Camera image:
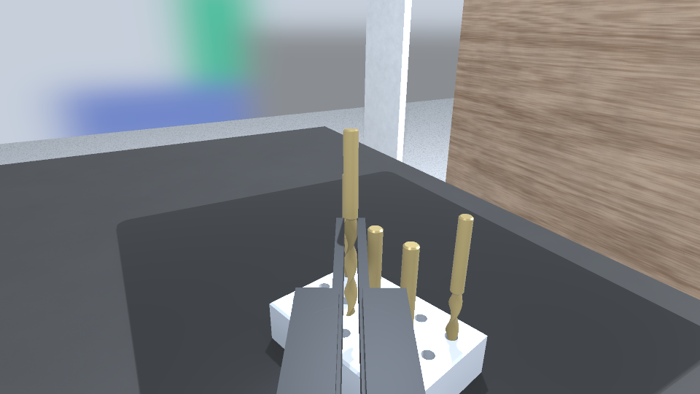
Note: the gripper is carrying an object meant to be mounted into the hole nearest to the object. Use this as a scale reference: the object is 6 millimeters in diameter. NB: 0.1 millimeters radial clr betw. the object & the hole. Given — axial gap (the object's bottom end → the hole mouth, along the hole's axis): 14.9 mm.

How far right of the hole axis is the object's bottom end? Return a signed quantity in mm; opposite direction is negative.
3.1
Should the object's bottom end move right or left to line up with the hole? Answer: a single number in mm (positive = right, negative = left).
-3.1
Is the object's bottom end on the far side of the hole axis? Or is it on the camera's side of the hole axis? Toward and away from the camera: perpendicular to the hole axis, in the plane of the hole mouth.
camera's side
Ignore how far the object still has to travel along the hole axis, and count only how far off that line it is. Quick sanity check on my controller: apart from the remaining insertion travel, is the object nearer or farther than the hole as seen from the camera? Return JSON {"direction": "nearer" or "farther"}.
{"direction": "nearer"}
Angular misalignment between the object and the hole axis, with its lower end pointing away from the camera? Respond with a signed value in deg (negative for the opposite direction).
-5
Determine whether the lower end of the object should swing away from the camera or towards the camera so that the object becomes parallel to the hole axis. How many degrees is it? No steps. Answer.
5 degrees away
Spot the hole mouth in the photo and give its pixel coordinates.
[343, 333]
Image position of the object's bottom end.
[350, 313]
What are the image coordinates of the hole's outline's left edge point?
[337, 333]
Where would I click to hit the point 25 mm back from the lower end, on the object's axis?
[350, 262]
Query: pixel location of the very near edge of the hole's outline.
[343, 337]
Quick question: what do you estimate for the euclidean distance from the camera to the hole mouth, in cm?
20.9 cm
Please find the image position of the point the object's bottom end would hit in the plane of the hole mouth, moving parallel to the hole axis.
[350, 339]
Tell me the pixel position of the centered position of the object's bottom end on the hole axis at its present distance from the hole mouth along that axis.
[344, 307]
